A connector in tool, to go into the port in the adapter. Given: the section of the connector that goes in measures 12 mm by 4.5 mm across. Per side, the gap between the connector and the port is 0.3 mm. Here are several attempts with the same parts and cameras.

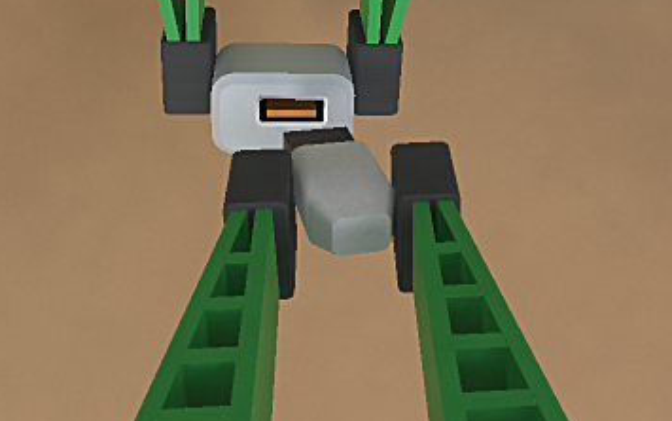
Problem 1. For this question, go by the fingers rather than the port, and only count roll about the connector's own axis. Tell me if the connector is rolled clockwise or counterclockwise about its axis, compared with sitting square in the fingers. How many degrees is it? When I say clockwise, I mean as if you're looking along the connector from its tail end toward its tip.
clockwise, 2.9 degrees
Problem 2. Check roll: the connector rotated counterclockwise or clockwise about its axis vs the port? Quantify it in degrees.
counterclockwise, 1.4 degrees
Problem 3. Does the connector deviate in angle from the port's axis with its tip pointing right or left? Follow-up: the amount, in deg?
left, 8.9 degrees
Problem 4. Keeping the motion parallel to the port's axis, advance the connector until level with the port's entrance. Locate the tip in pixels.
[312, 111]
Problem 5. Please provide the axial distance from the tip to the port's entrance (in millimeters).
12.1 mm

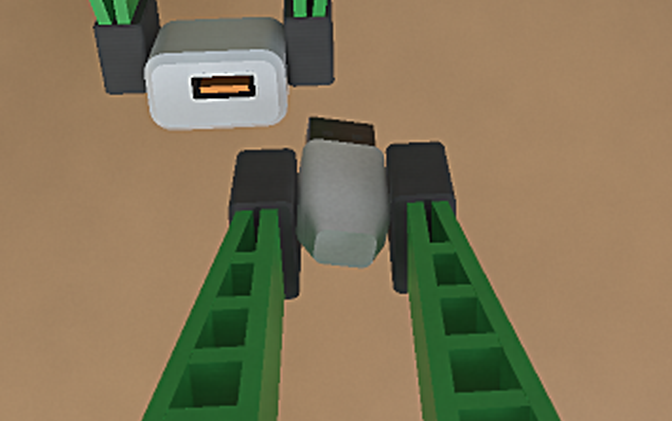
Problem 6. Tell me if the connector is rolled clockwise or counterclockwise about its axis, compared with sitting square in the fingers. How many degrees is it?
clockwise, 11.8 degrees
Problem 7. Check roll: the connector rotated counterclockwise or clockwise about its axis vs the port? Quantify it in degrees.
clockwise, 11.8 degrees
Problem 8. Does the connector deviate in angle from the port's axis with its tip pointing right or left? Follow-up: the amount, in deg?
left, 0.4 degrees
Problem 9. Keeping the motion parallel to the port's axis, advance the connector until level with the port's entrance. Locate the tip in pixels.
[338, 84]
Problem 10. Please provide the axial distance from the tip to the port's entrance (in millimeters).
18.3 mm

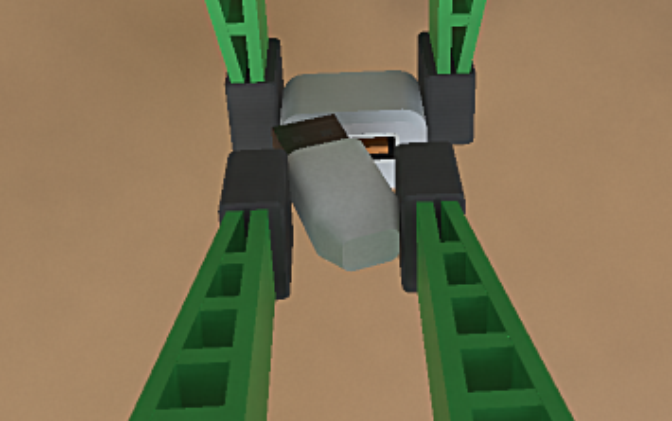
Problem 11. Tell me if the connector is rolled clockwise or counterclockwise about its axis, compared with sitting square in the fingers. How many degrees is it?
clockwise, 0.6 degrees
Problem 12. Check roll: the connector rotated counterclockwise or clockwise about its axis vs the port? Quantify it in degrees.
0.0 degrees
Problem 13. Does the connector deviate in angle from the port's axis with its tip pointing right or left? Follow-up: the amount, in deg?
left, 18.1 degrees
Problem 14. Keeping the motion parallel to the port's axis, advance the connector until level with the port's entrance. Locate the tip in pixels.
[304, 122]
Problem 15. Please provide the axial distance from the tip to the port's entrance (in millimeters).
2.8 mm

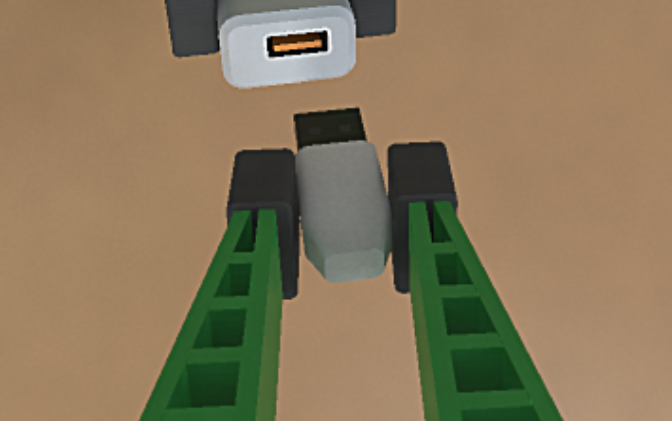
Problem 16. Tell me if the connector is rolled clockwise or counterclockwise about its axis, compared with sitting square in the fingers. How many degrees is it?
clockwise, 1.0 degrees
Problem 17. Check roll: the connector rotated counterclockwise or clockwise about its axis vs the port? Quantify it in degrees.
0.0 degrees
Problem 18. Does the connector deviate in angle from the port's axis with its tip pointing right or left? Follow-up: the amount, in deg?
right, 2.5 degrees
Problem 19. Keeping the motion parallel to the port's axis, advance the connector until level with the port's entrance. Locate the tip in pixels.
[307, 45]
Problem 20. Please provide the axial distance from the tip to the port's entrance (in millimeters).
26.4 mm

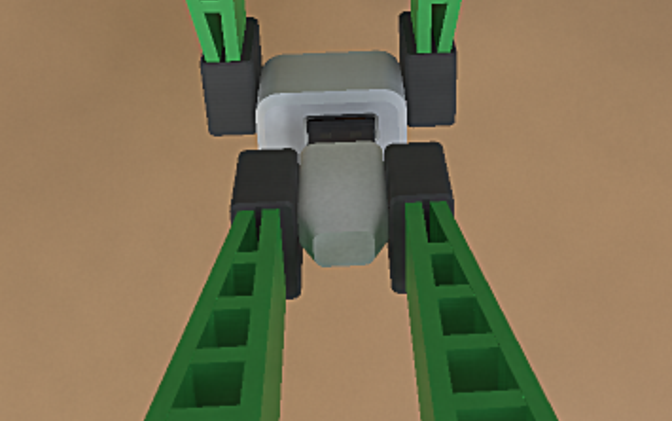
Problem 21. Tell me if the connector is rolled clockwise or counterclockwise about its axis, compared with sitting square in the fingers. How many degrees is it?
0.0 degrees
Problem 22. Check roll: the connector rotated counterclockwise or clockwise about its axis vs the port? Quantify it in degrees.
0.0 degrees
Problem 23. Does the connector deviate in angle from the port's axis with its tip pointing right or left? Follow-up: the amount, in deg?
0.0 degrees
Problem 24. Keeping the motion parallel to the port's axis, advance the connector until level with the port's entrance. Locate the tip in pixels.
[341, 129]
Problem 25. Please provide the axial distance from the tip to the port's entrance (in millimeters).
0.2 mm

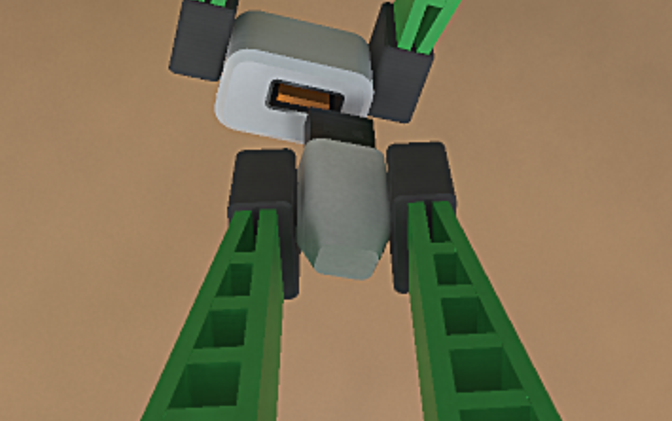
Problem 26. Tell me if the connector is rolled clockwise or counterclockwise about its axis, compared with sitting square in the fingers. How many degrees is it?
clockwise, 17.7 degrees
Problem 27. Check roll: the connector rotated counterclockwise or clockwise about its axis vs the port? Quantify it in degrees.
clockwise, 0.3 degrees
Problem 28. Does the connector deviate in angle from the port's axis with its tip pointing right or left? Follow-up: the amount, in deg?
left, 0.9 degrees
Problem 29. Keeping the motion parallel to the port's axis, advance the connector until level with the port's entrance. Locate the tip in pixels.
[338, 112]
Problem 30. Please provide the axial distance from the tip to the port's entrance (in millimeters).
3.0 mm
